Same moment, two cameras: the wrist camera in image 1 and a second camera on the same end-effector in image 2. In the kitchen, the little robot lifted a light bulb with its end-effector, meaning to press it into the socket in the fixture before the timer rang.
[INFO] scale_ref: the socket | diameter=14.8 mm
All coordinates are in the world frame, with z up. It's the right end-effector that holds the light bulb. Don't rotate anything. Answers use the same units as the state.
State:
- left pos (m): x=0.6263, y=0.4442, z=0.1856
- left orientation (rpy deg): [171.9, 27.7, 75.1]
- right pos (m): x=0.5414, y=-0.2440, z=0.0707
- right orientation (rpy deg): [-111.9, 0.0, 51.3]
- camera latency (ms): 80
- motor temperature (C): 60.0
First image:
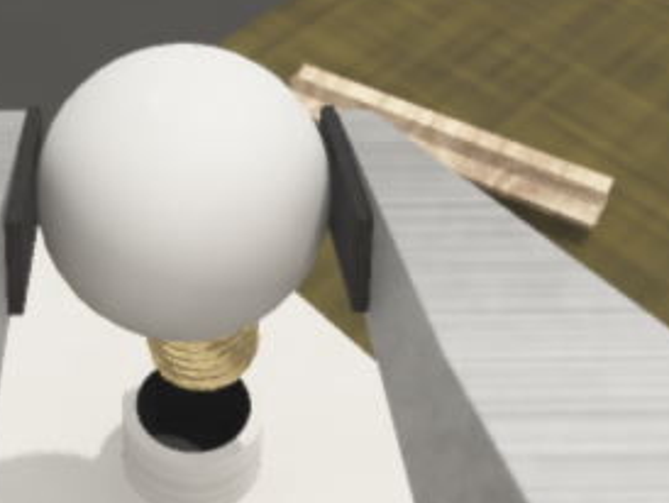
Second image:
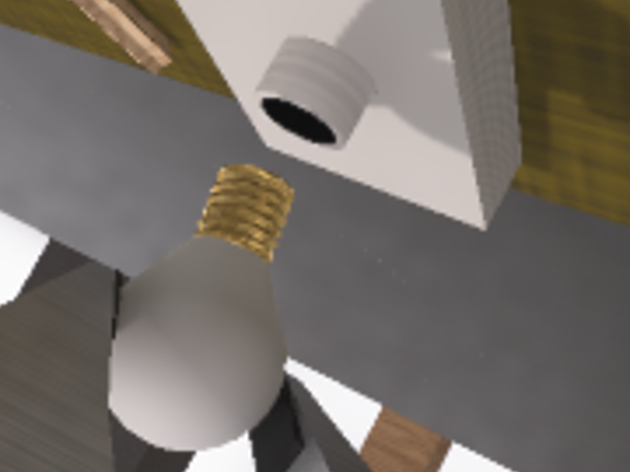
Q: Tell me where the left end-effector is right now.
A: x=0.6263, y=0.4442, z=0.1856
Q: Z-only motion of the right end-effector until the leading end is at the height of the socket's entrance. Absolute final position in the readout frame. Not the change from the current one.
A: x=0.5414, y=-0.2440, z=0.0577
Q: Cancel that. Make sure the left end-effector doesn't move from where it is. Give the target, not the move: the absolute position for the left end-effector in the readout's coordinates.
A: x=0.6263, y=0.4442, z=0.1856
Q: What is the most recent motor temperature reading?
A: 60.0 C
